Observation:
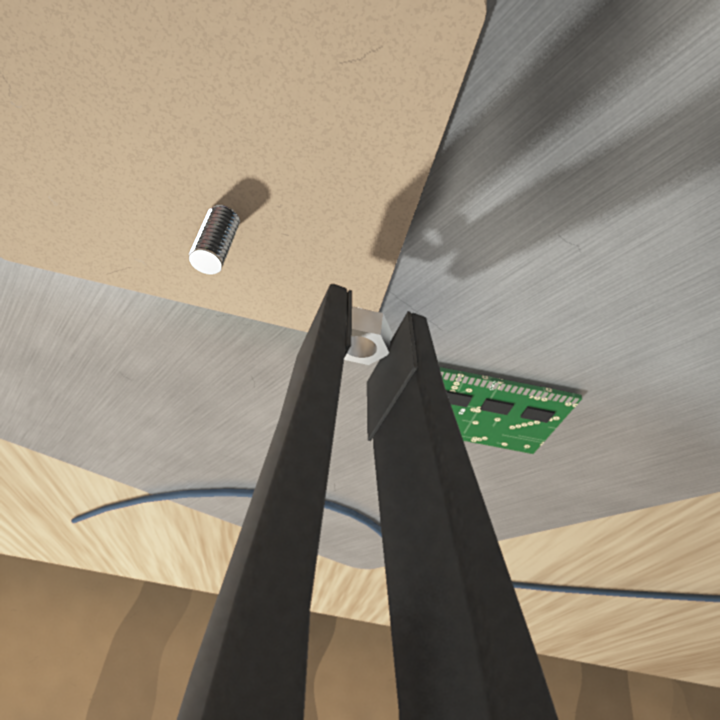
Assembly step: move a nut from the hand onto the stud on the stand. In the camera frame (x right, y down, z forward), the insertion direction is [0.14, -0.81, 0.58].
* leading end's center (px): (362, 325)
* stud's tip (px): (205, 262)
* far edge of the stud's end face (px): (204, 273)
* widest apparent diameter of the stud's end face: 35 px
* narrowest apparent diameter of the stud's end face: 21 px
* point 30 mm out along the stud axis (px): (161, 369)
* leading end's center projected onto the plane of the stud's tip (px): (363, 321)
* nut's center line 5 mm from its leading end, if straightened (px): (359, 341)
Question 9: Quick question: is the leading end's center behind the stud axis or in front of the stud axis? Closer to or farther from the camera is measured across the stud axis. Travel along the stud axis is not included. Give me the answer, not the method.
behind
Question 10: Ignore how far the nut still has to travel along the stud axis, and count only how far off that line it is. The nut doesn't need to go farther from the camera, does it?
No, it doesn't.
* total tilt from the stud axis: 1°
